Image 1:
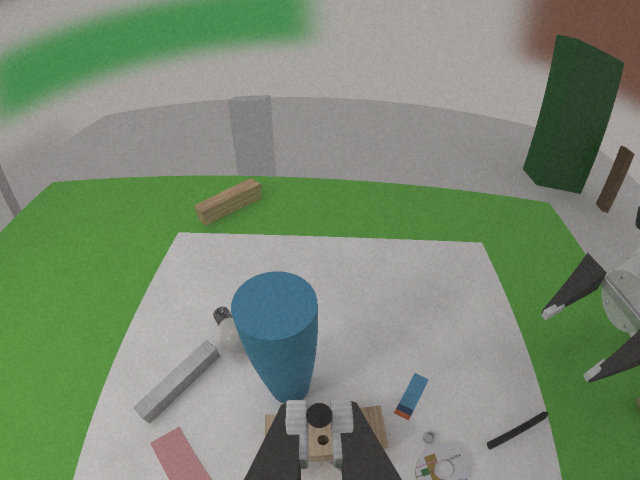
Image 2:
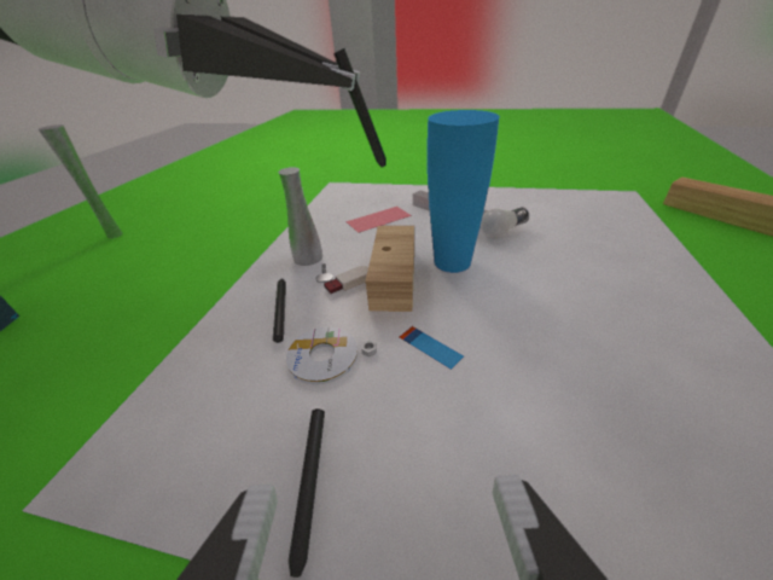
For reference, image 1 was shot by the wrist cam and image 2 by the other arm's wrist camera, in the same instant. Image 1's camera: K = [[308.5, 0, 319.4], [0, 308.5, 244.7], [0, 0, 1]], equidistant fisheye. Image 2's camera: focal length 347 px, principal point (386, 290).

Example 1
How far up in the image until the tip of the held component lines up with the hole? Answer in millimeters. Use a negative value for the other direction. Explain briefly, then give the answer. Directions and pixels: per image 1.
Tip at (319, 411), hole at (323, 440)
Gap along the axis ≈ 65.4 mm
Pushed straight in, it lands at (319, 438)
Its miss has a component of 1.3 px up in the image
Scale that way ≈ 1.31 px/mm
Offset = 1.3 / 1.31 = 1.0 mm
Answer: -1.0
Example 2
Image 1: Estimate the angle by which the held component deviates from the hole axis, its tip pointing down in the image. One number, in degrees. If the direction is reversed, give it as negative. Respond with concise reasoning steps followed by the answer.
Tip at (319, 411)
50 mm back along its center line: (319, 413)
If it were straight, that would be at (319, 372)
The difference has a component of 39.1 px down in the image
At about 2.43 px/mm, that's 39.1 / 2.43 = 16.1 mm
Its tail end leans asin(16.1 / 50) = 19° that way, so its tip points up in the image
Answer: -19
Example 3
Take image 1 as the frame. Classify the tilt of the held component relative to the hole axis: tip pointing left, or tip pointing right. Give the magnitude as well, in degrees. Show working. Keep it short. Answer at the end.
Tip at (319, 411)
50 mm back along its center line: (319, 413)
If it were straight, that would be at (319, 372)
The difference has a component of 0.1 px left
At about 2.71 px/mm, that's 0.1 / 2.71 = 0.0 mm
Its tail end leans asin(0.0 / 50) = 0° that way
Answer: 0°
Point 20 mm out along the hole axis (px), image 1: (323, 433)
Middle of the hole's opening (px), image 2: (386, 248)
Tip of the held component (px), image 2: (383, 166)
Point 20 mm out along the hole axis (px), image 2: (385, 226)
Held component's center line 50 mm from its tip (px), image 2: (354, 90)
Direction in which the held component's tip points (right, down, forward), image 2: [0.37, 0.77, 0.52]
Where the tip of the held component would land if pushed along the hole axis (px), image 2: (388, 246)
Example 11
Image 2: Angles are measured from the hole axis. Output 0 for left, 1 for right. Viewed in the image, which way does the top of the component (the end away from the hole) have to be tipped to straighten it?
1
